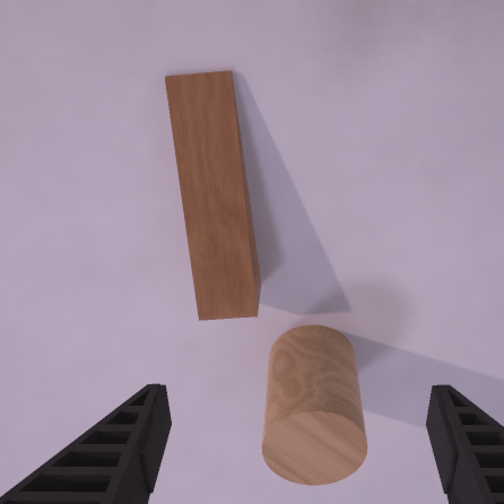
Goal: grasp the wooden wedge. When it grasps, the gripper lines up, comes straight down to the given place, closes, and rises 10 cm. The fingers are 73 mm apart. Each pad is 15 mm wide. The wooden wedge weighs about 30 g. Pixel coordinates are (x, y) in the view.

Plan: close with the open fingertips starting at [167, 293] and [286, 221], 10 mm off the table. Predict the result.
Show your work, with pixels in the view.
Way in: clear.
The fingers overlap it by 19 mm from their tips.
Width at the pads: 40 mm
Once gripped, the pads press on it about 5° from head-on.
Weight: about 30 g
Center of mass: [220, 227], 18 mm horizontally from the middle of where it's gripped
The pads can hold that.
Answer: It's held firmly, and lifts cleanly.
